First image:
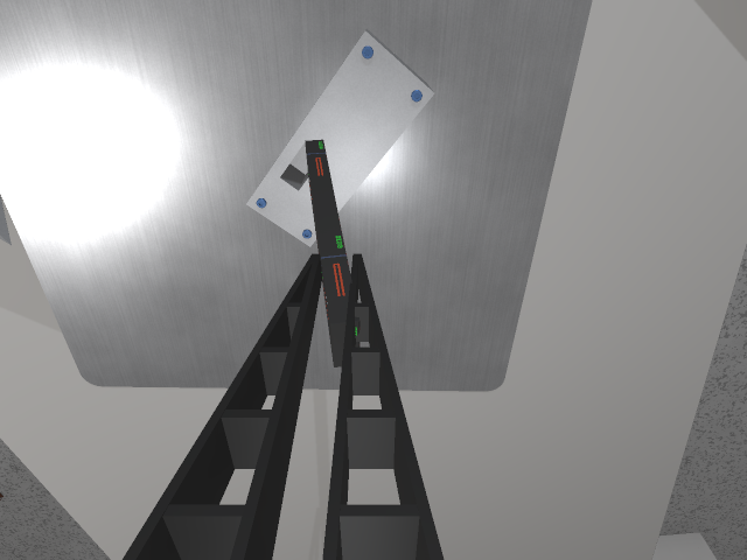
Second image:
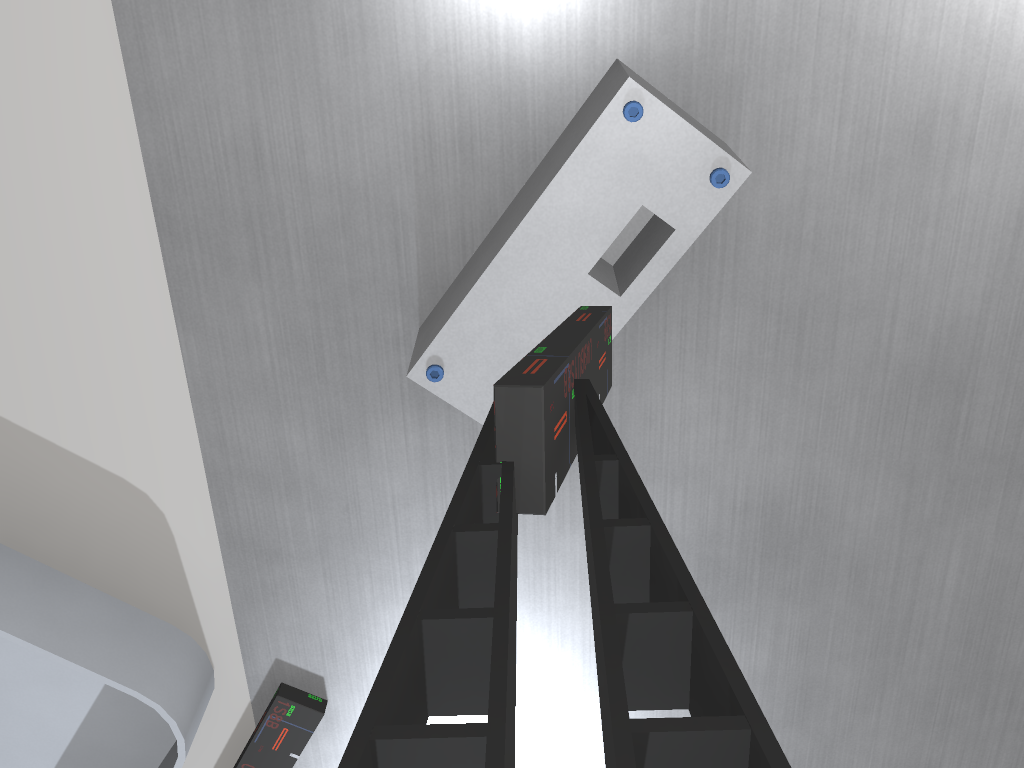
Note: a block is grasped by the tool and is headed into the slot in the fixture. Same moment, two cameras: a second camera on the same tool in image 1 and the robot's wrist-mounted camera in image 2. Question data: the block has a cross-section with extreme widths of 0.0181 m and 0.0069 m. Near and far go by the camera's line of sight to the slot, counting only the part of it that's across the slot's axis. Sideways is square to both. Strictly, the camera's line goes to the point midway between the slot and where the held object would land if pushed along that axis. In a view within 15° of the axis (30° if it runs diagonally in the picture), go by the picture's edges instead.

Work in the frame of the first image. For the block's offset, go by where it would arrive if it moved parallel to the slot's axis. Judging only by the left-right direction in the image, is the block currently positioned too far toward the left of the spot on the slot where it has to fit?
No
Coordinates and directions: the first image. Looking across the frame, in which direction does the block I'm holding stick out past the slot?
To the right.
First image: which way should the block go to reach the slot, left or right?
left
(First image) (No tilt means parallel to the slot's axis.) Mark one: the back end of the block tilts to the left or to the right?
right
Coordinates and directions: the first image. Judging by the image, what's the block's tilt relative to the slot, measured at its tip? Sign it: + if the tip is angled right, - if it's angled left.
-15.7°
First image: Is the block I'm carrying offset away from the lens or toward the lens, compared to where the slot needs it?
It's offset toward the lens.
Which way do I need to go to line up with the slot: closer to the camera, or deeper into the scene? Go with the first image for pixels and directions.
Deeper into the scene.
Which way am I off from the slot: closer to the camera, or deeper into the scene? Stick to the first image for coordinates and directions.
Closer to the camera.
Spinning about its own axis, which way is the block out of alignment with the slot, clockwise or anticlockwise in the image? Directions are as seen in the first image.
It's out anticlockwise.
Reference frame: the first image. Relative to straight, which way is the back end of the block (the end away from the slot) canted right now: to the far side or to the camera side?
Far side
